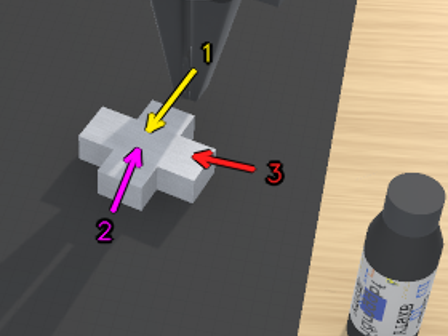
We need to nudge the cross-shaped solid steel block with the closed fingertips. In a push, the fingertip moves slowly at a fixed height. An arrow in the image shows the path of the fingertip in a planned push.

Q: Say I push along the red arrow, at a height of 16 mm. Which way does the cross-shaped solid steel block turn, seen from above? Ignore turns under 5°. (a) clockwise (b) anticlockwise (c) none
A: c
